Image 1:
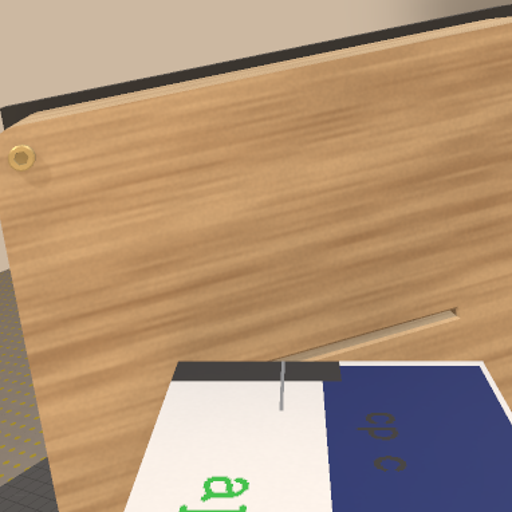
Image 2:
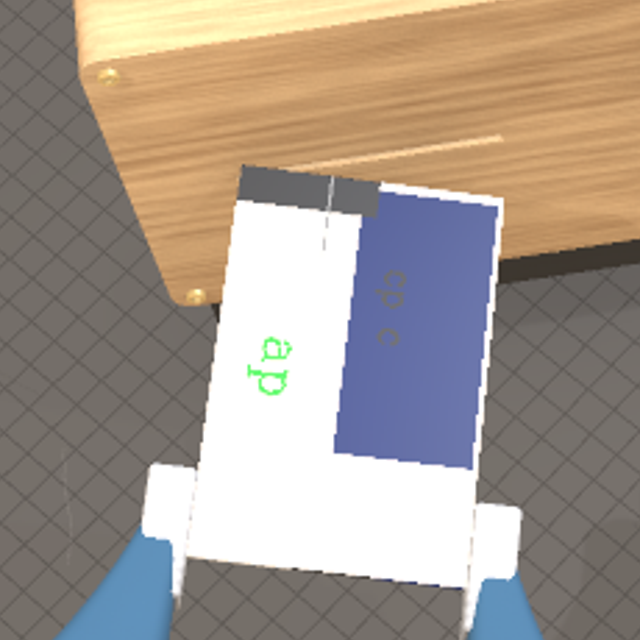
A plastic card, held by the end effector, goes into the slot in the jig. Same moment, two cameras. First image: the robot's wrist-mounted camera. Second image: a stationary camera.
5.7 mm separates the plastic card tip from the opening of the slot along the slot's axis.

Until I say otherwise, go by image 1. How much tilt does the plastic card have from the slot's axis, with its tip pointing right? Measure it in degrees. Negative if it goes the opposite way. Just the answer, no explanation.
12.0

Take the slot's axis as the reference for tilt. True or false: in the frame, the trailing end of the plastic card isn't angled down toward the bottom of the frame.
False

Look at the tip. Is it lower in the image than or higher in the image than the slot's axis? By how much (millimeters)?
0.0 mm

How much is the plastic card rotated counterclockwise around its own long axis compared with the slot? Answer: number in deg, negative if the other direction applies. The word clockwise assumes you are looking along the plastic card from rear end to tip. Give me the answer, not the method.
-11.2

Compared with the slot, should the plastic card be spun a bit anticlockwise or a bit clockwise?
anticlockwise

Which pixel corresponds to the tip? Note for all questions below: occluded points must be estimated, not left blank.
(330, 363)

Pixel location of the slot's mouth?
(321, 352)

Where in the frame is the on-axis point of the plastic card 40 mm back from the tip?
(343, 489)

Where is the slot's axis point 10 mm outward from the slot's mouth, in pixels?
(335, 372)

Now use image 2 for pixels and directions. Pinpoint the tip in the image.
(373, 182)

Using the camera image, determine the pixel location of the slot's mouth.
(369, 157)

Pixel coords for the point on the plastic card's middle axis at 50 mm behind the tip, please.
(346, 403)

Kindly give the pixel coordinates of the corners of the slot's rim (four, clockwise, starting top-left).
(241, 175), (495, 136), (496, 140), (243, 178)

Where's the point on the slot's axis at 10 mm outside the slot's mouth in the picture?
(374, 200)

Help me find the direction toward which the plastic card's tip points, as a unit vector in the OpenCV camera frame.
[0.07, -0.90, 0.44]

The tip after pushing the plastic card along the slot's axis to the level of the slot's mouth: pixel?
(370, 157)

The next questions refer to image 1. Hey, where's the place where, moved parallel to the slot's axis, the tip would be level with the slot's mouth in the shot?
(322, 352)
